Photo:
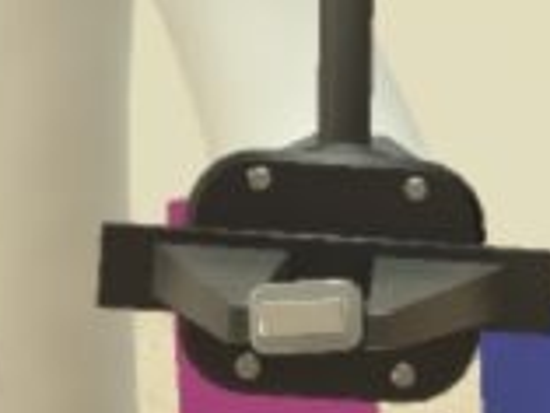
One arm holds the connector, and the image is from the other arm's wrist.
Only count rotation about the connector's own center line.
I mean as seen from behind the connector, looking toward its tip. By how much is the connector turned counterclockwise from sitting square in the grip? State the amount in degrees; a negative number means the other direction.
-7
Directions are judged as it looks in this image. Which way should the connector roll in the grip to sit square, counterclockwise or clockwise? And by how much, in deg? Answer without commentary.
clockwise, 7 degrees
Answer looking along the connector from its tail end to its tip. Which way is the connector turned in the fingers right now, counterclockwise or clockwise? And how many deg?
clockwise, 7 degrees
